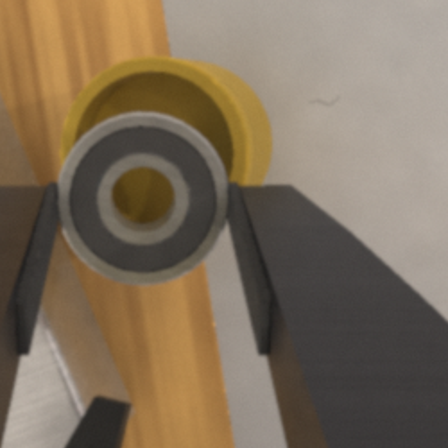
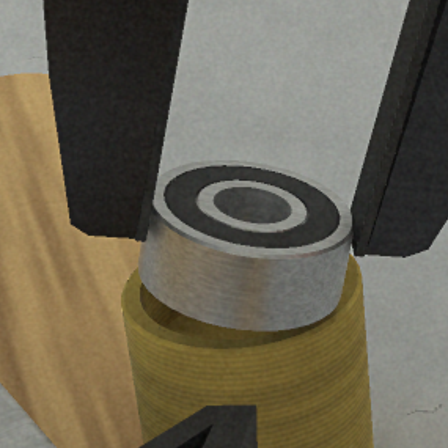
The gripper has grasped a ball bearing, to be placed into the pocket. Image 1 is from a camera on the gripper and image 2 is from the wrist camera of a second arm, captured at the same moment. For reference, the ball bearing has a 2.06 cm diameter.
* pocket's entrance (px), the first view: x=151, y=153
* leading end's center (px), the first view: x=142, y=192
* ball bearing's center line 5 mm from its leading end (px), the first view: x=142, y=196
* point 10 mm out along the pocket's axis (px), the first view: x=132, y=158
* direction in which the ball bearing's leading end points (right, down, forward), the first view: [0.02, -0.03, 1.00]
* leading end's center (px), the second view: x=240, y=276
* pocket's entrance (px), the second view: x=241, y=282
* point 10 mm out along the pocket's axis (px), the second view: x=232, y=198
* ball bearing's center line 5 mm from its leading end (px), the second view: x=248, y=232
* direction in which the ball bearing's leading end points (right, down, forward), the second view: [-0.19, 0.88, 0.43]
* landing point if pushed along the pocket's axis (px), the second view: x=244, y=306
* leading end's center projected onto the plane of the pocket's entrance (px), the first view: x=149, y=190
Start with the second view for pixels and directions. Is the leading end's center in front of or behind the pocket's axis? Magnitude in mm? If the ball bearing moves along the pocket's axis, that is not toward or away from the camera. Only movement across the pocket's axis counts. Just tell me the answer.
in front, 4.8 mm
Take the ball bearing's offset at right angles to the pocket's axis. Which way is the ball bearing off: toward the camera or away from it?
Toward the camera, 4.8 mm.
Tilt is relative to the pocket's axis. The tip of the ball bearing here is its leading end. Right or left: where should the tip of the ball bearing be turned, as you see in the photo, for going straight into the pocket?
right
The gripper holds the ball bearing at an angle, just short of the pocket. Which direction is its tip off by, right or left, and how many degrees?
Left, 14 degrees
